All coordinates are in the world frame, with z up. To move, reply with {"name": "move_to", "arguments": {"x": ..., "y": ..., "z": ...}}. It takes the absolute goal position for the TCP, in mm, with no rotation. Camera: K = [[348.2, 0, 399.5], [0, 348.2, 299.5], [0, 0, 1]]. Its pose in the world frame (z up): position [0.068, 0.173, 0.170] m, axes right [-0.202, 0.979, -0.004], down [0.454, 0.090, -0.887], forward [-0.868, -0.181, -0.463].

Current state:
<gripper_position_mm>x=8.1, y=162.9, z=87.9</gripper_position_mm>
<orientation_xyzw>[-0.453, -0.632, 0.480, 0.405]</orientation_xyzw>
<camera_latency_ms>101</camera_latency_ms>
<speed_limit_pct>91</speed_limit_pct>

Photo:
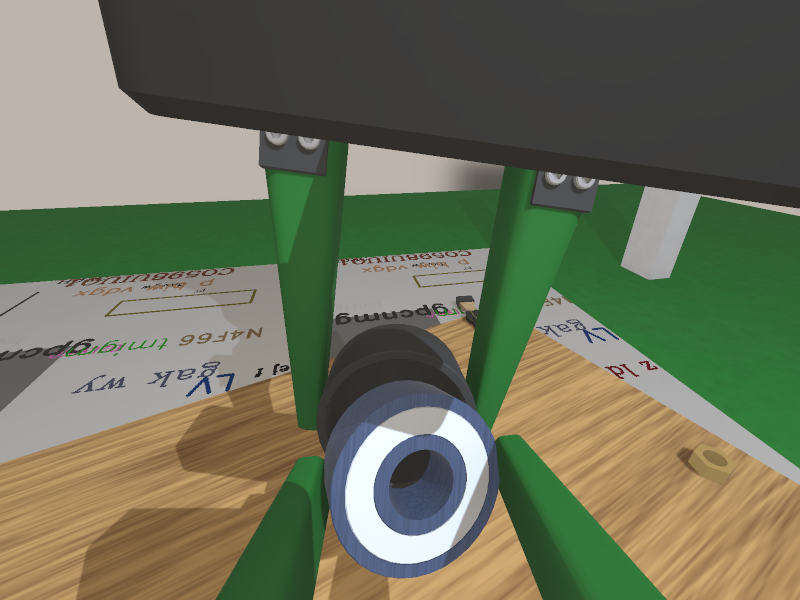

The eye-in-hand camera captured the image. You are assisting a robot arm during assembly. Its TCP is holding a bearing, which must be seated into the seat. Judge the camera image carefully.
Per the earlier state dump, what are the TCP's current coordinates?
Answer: x=8.1, y=162.9, z=87.9
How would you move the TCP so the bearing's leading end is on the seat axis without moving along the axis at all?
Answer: {"name": "move_to", "arguments": {"x": 7.8, "y": 161.8, "z": 90.5}}
